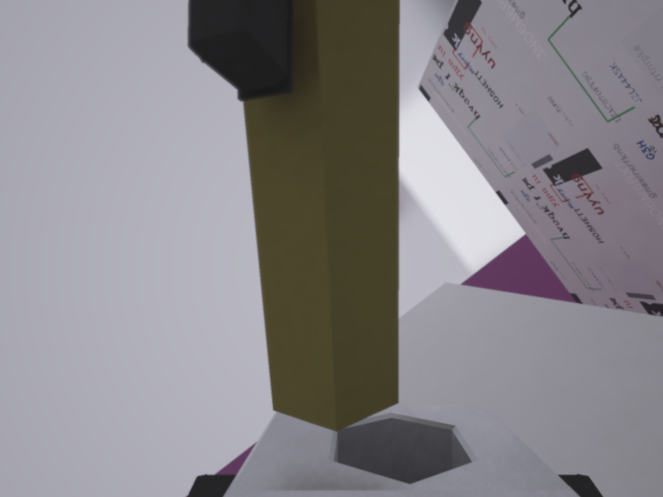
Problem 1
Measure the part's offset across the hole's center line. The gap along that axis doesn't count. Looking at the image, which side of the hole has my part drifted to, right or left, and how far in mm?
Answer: Left, 15.0 mm

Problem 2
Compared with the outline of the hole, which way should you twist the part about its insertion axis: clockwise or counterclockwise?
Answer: Twist it clockwise.

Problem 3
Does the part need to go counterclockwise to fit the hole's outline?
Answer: No

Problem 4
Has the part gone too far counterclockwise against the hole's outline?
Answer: Yes

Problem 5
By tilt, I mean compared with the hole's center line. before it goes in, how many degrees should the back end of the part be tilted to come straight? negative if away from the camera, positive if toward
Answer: -17°
